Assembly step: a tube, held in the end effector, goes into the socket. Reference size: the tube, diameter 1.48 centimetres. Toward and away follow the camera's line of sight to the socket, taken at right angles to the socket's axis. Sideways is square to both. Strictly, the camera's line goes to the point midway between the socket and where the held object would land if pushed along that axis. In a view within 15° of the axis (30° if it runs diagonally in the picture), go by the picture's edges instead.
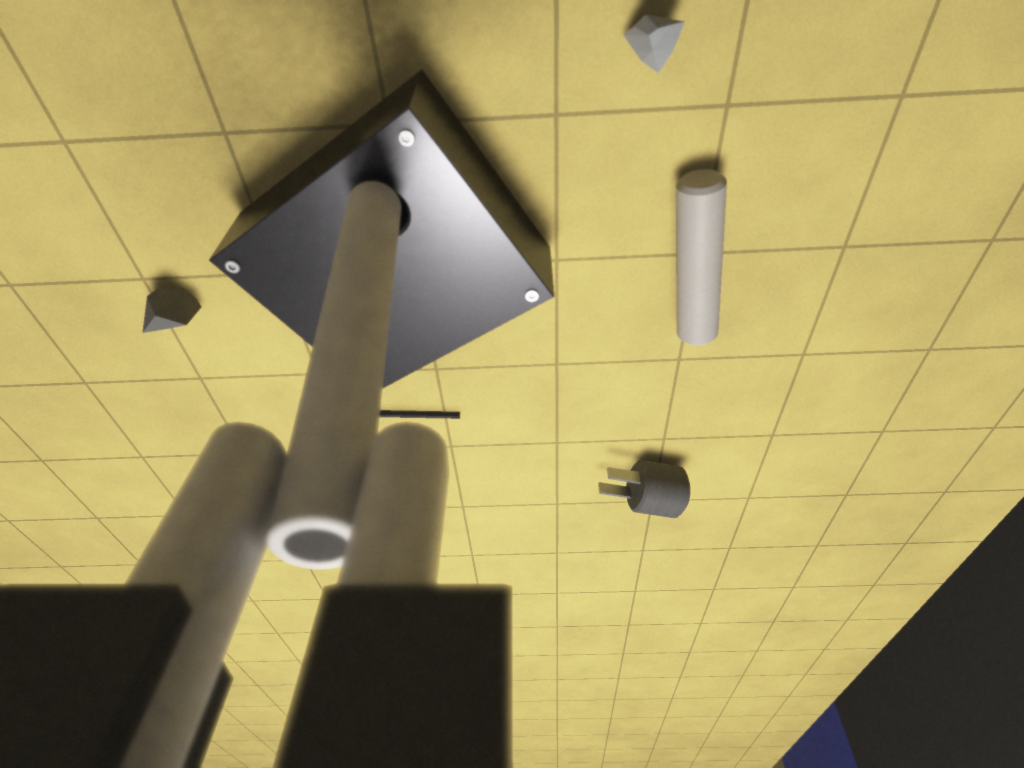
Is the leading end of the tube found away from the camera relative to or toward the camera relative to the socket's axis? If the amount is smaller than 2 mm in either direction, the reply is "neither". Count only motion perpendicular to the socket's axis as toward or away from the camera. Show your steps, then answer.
Leading end at (374, 206), socket at (382, 213)
Gap along the axis ≈ 4.7 mm
Pushed straight in, it lands at (377, 198)
Its miss has a component of 12.6 px toward the camera
Scale that way ≈ 3.02 px/mm
Offset = 12.6 / 3.02 = 4.2 mm
=> toward
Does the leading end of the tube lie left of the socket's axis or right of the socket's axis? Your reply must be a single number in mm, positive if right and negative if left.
-2.6
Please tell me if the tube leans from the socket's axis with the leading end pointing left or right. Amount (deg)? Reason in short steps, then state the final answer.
Leading end at (374, 206)
50 mm back along its center line: (356, 313)
If it were straight, that would be at (337, 314)
The difference has a component of 17.3 px right
At about 4.65 px/mm, that's 17.3 / 4.65 = 3.7 mm
Its back end leans asin(3.7 / 50) = 4° that way, so its leading end points left
=> 4° left
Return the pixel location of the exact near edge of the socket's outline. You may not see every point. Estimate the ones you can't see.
(389, 191)
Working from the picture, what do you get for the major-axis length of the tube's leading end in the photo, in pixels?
54
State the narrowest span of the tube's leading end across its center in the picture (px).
46
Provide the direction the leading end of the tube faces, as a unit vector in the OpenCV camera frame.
[-0.08, -0.70, 0.71]
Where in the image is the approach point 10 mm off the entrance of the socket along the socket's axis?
(376, 230)
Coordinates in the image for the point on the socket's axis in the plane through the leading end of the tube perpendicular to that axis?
(379, 221)
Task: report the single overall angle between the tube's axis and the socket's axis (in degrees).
5
